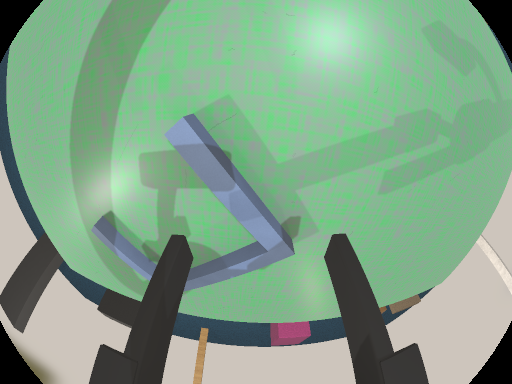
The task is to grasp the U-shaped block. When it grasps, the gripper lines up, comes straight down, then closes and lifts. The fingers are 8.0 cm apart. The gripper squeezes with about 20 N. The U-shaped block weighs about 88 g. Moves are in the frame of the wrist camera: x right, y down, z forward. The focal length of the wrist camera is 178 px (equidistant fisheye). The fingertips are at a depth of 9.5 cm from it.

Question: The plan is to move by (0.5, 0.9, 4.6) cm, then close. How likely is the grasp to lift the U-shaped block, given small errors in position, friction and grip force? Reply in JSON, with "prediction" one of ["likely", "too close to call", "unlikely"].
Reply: {"prediction": "likely"}

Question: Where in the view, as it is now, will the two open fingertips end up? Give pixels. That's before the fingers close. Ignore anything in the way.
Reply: (216, 242) and (311, 240)
